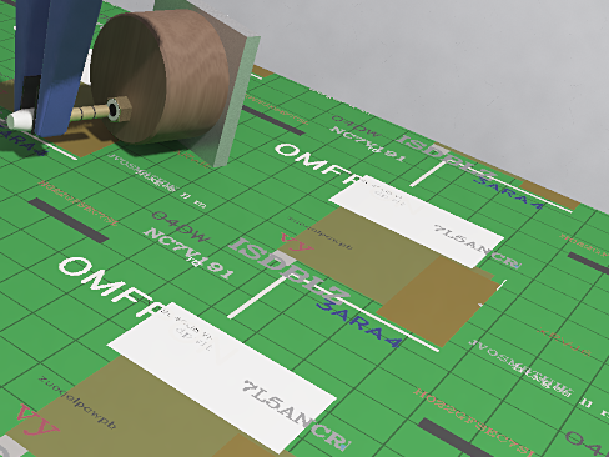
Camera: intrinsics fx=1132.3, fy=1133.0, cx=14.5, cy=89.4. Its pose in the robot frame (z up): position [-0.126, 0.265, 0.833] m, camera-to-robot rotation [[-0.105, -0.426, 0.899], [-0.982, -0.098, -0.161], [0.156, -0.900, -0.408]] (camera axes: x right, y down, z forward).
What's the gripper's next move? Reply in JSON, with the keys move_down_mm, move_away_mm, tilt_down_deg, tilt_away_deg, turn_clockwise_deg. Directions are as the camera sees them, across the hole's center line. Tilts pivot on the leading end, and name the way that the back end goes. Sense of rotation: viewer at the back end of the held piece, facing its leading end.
{"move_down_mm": 0.0, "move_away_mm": 0.0, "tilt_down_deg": 0, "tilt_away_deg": 0, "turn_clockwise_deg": 0}
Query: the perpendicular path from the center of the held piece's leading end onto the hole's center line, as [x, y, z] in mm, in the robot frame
[0.0, 0.0, 0.0]
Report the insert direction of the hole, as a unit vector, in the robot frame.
[0.41, -0.91, 0.00]
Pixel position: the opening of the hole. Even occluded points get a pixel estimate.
(112,110)
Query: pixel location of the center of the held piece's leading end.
(106,110)
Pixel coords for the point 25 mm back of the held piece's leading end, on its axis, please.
(65,115)
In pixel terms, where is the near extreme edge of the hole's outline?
(116,109)
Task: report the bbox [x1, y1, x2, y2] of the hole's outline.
[108, 103, 116, 116]
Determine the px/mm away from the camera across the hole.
1.2
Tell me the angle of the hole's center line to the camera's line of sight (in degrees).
54
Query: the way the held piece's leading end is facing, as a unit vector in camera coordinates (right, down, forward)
[0.85, -0.08, 0.51]
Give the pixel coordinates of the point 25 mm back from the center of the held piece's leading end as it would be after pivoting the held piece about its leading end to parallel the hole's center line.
(65,115)
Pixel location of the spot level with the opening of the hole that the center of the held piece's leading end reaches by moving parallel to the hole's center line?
(112,110)
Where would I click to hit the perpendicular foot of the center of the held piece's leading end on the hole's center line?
(106,110)
